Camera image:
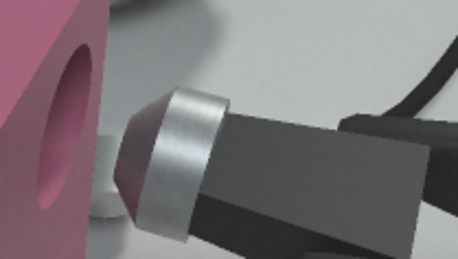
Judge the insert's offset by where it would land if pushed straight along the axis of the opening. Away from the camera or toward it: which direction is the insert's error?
Away from the camera.

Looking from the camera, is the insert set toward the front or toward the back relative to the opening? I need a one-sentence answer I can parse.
It is set toward the back.

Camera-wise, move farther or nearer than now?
Nearer

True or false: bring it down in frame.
False

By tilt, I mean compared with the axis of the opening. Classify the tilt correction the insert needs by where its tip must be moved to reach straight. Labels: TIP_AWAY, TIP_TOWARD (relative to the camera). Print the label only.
TIP_AWAY

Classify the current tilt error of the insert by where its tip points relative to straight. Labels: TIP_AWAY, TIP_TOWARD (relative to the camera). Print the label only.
TIP_TOWARD

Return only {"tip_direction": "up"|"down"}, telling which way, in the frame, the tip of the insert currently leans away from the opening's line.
{"tip_direction": "up"}
